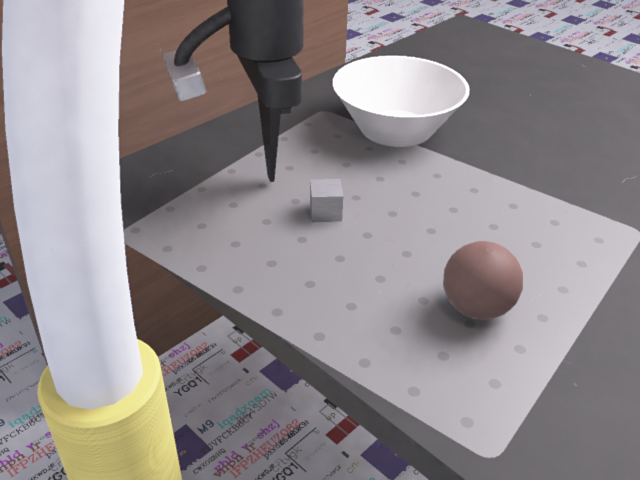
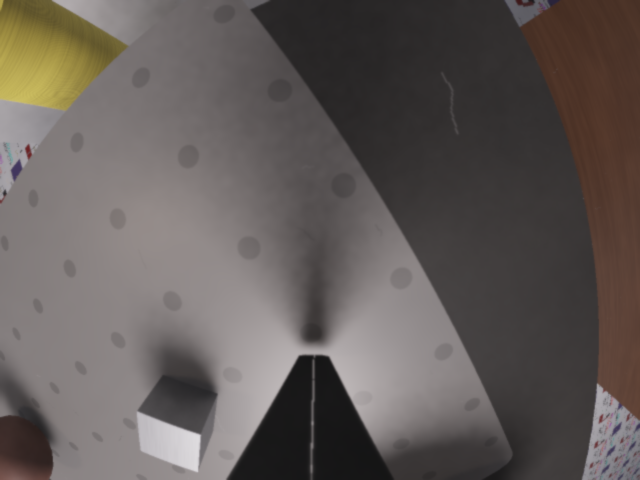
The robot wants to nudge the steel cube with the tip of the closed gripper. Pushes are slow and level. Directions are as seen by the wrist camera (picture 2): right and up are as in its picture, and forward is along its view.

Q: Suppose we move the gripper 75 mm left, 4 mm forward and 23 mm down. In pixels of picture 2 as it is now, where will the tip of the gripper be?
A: (169, 386)

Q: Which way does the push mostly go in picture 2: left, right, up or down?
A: left

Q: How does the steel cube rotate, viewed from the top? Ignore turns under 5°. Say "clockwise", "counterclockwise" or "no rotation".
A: counterclockwise
